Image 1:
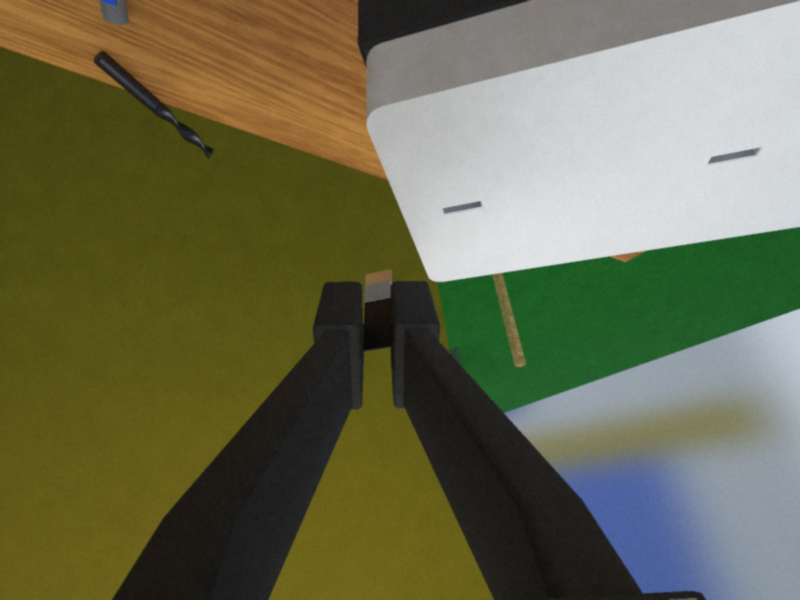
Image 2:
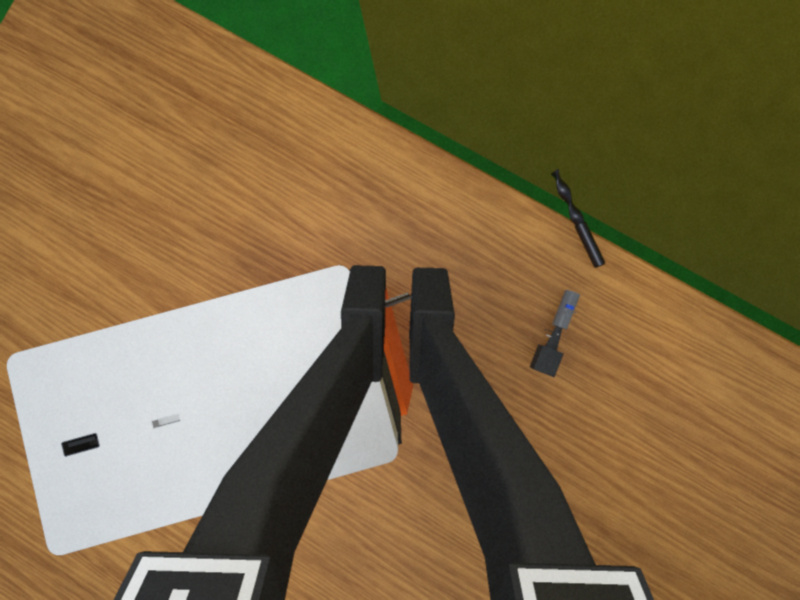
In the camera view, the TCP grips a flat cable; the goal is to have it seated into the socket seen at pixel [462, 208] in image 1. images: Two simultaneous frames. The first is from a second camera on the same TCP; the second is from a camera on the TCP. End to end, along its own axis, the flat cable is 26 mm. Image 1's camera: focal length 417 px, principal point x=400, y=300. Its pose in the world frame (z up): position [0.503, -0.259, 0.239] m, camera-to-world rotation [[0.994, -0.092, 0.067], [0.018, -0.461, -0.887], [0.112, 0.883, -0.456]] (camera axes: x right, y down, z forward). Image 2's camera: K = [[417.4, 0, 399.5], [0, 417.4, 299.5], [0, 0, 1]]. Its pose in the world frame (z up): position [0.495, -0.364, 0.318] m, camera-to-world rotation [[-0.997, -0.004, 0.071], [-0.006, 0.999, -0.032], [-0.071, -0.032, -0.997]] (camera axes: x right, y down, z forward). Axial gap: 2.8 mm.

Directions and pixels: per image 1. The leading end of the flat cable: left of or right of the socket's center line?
left
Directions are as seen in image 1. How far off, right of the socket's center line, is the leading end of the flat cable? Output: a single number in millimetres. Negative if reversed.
-24.3
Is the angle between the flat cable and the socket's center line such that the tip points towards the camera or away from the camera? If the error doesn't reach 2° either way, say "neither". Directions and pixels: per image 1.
away
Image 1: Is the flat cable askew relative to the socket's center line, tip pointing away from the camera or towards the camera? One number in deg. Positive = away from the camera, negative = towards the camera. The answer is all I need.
6
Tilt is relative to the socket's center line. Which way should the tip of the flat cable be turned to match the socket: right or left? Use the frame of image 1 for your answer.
Left
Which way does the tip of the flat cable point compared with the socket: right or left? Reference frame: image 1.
Right
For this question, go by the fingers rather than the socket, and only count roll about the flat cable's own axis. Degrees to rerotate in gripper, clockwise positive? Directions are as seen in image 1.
+22°
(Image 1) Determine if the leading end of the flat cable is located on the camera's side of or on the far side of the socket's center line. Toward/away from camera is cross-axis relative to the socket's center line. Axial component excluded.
far side
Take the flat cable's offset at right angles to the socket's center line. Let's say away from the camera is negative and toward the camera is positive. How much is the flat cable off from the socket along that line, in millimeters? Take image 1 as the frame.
-25.1 mm
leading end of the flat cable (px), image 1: x=378, y=272
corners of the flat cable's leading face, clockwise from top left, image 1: x=365, y=274, x=390, y=269, x=392, y=271, x=367, y=276
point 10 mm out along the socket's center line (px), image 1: x=466, y=241
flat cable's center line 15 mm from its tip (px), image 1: x=377, y=315
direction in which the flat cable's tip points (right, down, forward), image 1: [0.00, -0.85, 0.53]
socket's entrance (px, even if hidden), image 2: x=333, y=374
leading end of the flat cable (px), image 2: x=396, y=298
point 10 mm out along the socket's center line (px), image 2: x=328, y=378
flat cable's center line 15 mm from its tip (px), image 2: x=397, y=300
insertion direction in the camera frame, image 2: [-0.01, 0.05, 1.00]
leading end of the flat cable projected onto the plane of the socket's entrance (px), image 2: x=396, y=298
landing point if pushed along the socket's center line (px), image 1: x=378, y=265
